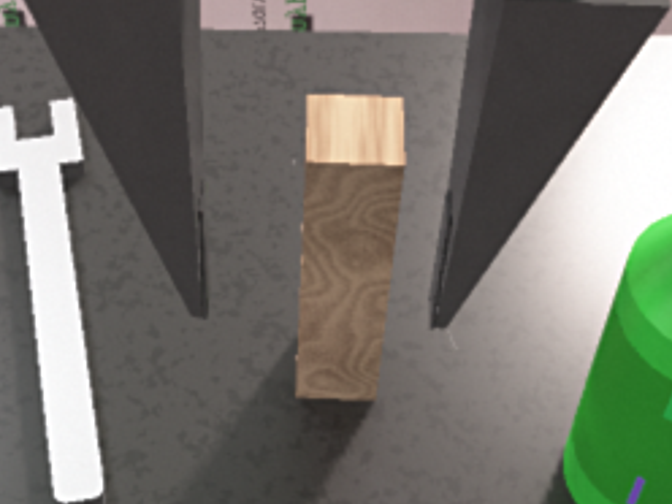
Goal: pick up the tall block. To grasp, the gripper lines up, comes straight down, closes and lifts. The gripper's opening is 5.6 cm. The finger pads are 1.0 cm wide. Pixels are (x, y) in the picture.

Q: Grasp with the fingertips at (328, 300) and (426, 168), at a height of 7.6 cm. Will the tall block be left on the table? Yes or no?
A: Yes
